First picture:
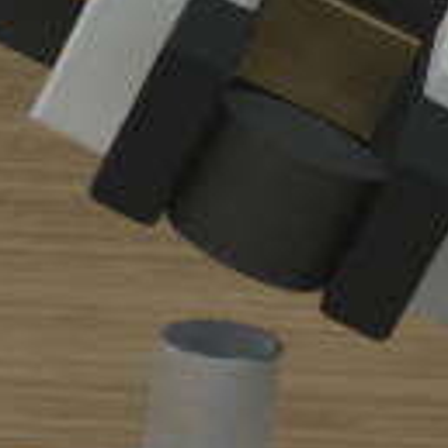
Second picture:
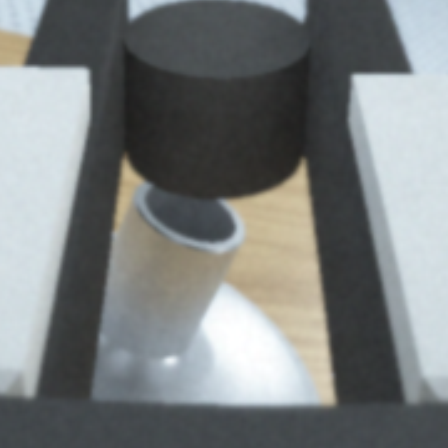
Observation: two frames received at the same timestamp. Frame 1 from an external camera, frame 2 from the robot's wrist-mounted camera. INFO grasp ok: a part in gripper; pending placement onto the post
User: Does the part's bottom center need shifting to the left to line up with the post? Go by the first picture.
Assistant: yes

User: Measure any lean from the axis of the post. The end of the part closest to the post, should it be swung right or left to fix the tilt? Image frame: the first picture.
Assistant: It should be swung right.

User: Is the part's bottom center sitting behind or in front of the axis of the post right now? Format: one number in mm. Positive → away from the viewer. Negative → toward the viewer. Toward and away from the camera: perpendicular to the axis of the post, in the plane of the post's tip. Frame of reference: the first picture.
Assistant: 3

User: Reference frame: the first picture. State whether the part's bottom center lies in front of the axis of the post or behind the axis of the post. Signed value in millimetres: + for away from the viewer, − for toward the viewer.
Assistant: 3
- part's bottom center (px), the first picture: (243, 247)
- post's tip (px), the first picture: (221, 339)
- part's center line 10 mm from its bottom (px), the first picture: (282, 174)
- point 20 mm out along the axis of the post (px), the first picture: (240, 178)
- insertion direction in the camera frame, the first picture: [-0.06, 0.93, 0.37]
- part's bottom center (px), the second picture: (214, 152)
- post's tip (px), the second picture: (190, 212)
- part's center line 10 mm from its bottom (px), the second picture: (216, 77)
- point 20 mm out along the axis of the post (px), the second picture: (251, 77)
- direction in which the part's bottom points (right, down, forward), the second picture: [-0.01, 0.93, 0.38]
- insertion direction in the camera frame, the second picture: [-0.35, 0.87, 0.33]
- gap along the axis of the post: 11 mm
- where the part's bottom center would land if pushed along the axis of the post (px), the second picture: (182, 223)
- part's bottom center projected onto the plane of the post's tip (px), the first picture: (233, 332)
